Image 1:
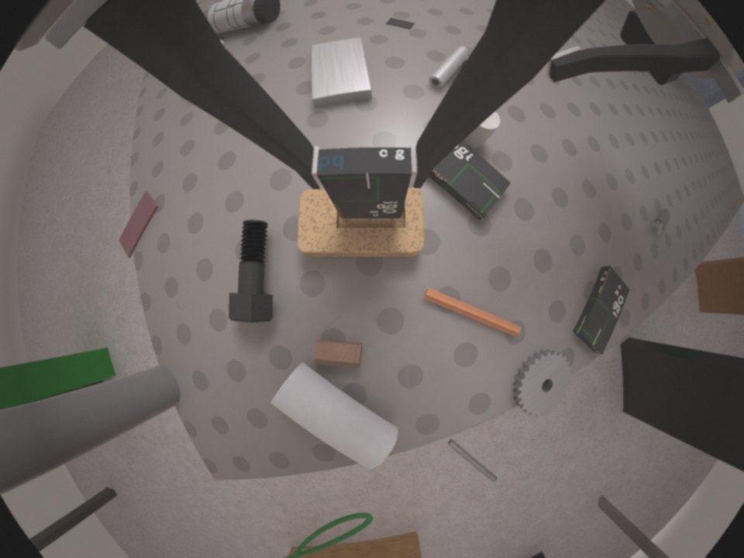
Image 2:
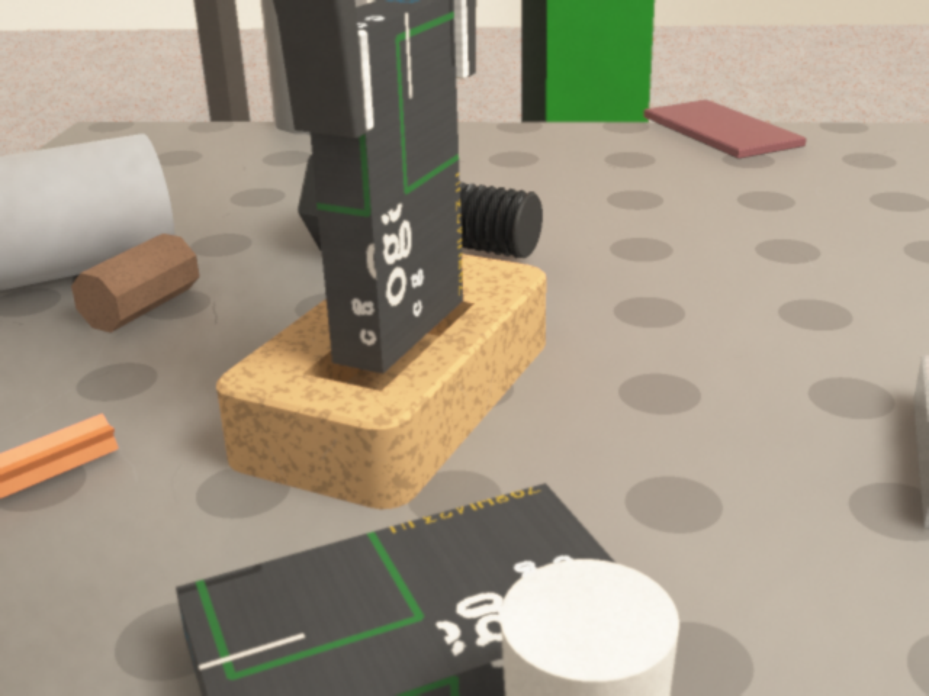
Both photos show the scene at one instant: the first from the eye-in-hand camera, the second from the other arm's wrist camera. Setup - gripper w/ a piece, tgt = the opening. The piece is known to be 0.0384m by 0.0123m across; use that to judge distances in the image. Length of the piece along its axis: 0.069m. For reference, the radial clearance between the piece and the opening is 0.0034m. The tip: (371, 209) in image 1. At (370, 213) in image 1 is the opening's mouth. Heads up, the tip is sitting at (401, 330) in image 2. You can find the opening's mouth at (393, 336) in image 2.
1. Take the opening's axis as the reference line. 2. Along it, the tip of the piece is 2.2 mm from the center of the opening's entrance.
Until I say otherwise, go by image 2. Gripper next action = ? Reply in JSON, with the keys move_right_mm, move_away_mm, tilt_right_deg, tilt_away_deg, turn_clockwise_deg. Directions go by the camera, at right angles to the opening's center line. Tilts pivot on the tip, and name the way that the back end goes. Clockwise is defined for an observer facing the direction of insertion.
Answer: {"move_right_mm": -1.8, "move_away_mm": 1.3, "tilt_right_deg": 0, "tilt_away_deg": 0, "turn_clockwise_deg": 0}

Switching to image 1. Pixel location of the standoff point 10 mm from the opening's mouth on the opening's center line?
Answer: (370, 209)

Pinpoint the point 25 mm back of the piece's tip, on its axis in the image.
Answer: (369, 196)

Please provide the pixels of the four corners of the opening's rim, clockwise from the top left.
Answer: (337, 200), (404, 200), (405, 227), (336, 228)

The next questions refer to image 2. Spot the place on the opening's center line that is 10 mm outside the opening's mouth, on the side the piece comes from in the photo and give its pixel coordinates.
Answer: (390, 296)

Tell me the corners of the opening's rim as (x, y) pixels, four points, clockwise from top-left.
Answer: (302, 373), (403, 290), (475, 303), (381, 391)

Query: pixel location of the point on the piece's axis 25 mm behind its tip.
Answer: (394, 224)

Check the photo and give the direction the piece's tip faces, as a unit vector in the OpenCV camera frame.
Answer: [0.02, 0.89, 0.46]

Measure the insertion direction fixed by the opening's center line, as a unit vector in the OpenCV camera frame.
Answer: [0.02, 0.89, 0.46]

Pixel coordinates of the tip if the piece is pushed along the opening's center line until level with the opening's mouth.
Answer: (401, 338)

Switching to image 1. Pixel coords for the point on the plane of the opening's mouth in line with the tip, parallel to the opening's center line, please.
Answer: (371, 210)
